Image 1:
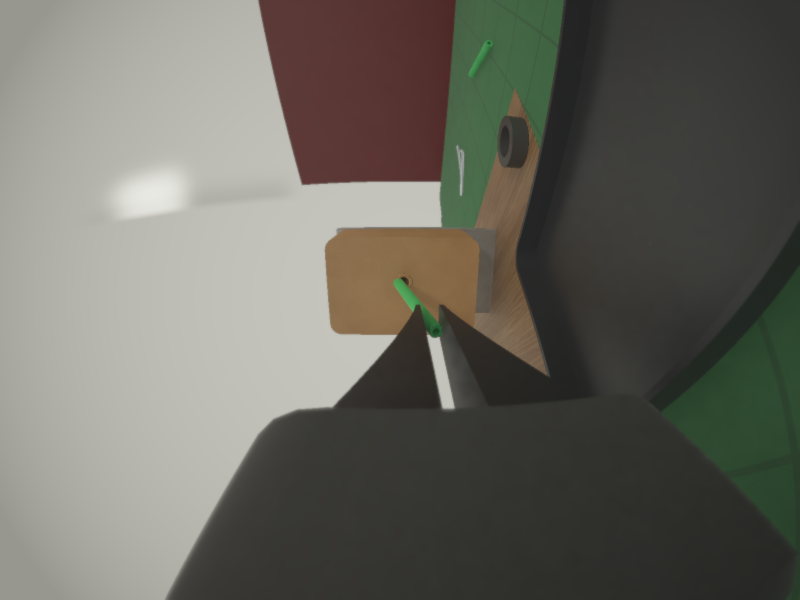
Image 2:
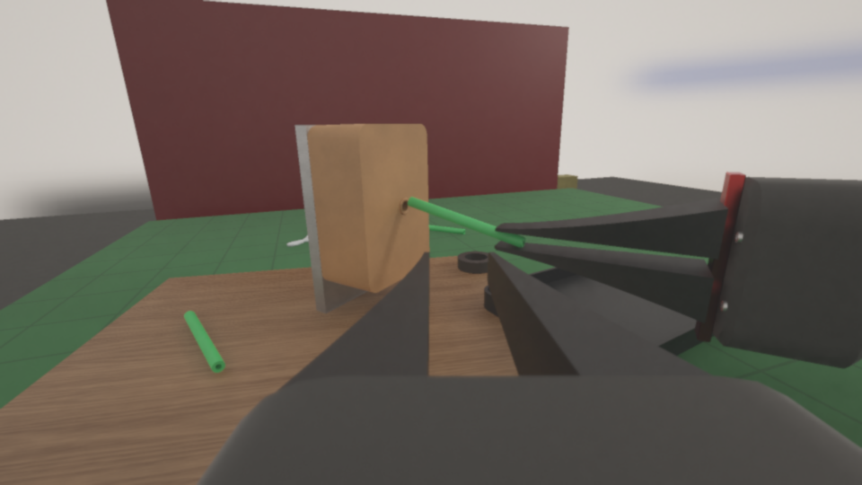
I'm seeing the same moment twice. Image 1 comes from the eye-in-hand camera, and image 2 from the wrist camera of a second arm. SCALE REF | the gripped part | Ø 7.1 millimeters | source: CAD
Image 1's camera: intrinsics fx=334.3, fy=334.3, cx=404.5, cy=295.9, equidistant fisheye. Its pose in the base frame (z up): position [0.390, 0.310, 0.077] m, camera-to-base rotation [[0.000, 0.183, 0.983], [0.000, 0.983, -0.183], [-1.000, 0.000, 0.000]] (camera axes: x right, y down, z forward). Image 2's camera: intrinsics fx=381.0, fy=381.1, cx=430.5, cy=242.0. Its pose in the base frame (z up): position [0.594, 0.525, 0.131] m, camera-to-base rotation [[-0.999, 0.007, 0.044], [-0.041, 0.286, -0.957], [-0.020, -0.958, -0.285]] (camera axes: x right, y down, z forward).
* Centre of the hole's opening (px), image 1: [404, 282]
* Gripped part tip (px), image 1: [398, 283]
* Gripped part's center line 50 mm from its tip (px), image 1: [416, 306]
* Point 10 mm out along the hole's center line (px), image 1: [403, 286]
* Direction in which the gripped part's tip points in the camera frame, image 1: [-0.23, -0.30, 0.93]
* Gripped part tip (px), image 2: [410, 201]
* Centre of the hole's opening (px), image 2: [405, 206]
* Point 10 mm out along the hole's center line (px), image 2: [417, 207]
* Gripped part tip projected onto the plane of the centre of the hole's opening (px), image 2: [406, 201]
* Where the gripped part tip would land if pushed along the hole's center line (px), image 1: [398, 281]
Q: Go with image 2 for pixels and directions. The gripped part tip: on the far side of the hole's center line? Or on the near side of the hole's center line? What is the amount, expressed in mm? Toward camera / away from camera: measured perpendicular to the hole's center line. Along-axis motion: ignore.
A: Near side, 0.2 mm
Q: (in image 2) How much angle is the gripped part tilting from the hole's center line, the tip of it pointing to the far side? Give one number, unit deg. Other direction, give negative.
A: -4
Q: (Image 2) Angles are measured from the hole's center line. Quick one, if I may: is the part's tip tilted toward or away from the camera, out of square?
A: Toward
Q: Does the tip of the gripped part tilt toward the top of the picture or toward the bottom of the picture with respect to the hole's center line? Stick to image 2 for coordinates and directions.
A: Up
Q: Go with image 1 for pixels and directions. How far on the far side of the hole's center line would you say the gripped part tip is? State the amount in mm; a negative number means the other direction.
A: -0.5
